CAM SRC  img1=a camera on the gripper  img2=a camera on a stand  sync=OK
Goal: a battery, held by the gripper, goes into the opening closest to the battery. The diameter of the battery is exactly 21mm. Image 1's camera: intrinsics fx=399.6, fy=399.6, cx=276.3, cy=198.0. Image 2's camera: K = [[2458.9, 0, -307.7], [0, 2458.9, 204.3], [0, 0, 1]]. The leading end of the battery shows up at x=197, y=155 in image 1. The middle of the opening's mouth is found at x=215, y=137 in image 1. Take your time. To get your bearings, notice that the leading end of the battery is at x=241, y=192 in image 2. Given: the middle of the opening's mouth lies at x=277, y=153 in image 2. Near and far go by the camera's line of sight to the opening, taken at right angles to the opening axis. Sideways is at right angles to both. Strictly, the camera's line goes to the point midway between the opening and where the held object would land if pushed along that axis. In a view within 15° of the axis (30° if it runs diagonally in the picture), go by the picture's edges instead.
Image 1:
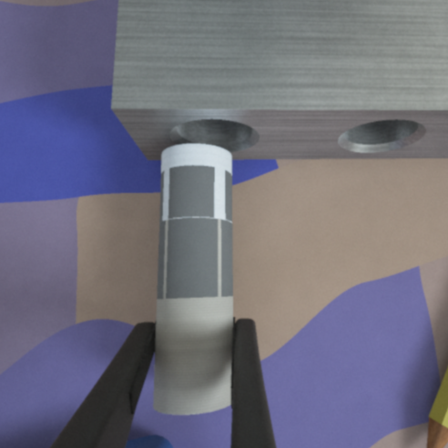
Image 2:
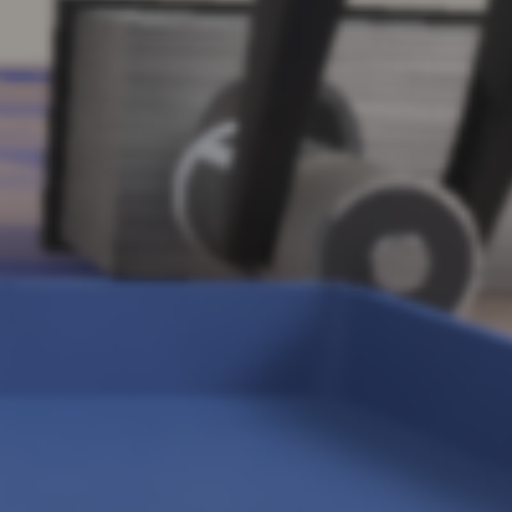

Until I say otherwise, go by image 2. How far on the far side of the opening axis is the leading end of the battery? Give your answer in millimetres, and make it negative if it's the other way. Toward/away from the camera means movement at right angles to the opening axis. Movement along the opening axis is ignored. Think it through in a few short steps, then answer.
Image 2: leading end at x=241, y=192, opening at x=277, y=153
Image 1: leading end at x=197, y=155, opening at x=215, y=137
Let g be the gap along the axis, d the offset away from image 2's camera, and s the offset downward in image 2
s ≈ 7.5 mm
In image 2 it looks -2.7 mm out along the axis: 0.29 g + 0.96 d - 0.03 s = -2.7
In image 1 it looks 5.4 mm out along the axis: 0.93 g + 0.1 d + 0.36 s = 5.4
Solving: g = 3.3 mm, d = -3.6 mm
Final answer: -3.6
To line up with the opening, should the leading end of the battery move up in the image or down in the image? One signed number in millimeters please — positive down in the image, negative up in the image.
-7.5
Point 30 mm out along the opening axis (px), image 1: x=215, y=238
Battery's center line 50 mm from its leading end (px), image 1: x=195, y=325
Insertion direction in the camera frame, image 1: [-0.03, -0.97, 0.23]
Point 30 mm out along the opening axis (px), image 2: x=338, y=176
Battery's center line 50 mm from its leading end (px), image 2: x=345, y=240
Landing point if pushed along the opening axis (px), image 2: x=236, y=190
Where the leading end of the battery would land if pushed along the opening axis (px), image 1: x=197, y=145
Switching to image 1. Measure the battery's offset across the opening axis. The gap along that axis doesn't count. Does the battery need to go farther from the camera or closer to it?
Closer to the camera, by 6.4 mm.
